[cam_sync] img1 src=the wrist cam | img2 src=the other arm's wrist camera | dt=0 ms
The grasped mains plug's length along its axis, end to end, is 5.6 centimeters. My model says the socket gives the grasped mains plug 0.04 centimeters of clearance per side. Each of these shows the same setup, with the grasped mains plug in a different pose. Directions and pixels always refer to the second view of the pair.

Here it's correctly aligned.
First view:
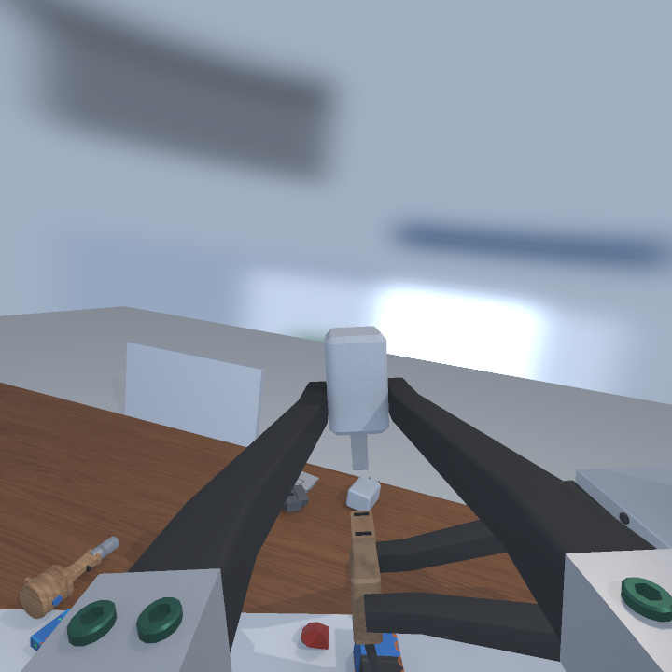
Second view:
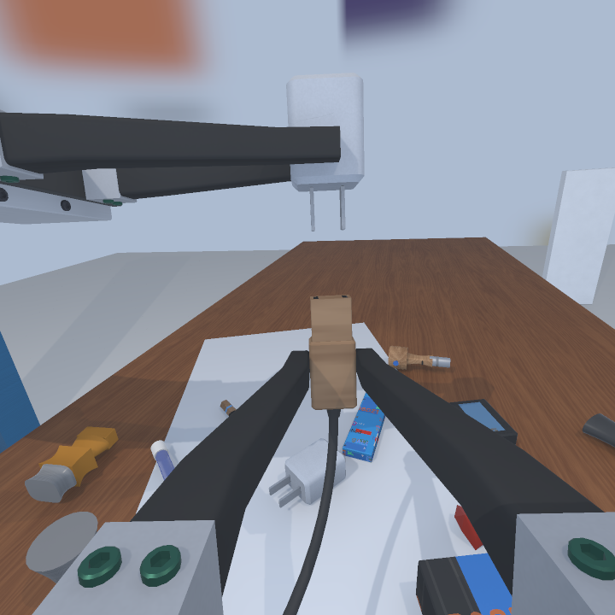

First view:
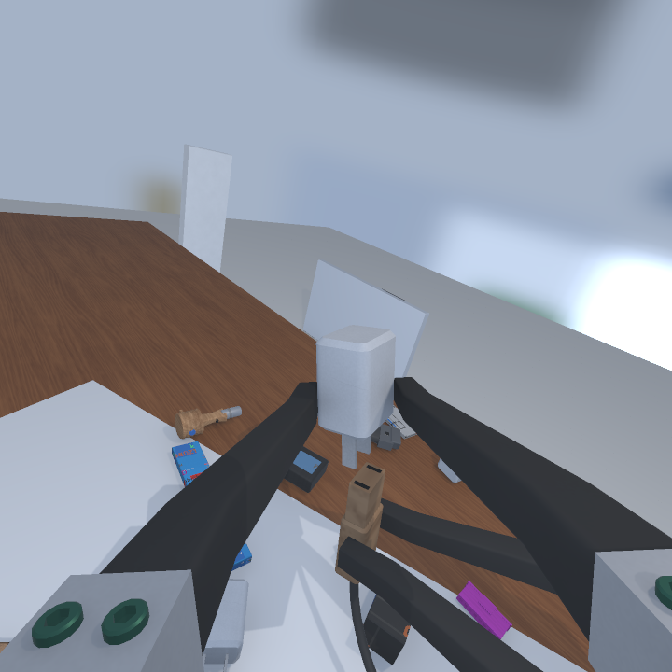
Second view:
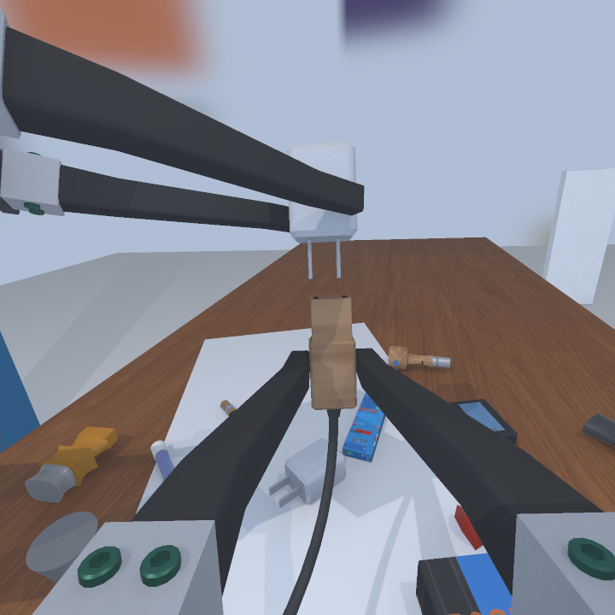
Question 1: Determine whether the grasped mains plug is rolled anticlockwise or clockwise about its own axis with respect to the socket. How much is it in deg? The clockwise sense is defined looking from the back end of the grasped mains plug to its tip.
clockwise, 2°
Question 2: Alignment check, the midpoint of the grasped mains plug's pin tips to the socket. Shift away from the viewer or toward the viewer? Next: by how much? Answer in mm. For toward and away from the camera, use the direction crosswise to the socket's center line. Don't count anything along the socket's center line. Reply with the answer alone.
toward, 5.5 mm
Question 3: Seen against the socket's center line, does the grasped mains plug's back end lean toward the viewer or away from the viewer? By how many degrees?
away, 7°
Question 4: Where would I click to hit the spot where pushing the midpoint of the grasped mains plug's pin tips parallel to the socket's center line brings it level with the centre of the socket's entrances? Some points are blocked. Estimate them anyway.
[325, 295]
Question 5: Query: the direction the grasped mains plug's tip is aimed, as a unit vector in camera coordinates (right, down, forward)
[0.03, 1.00, 0.06]
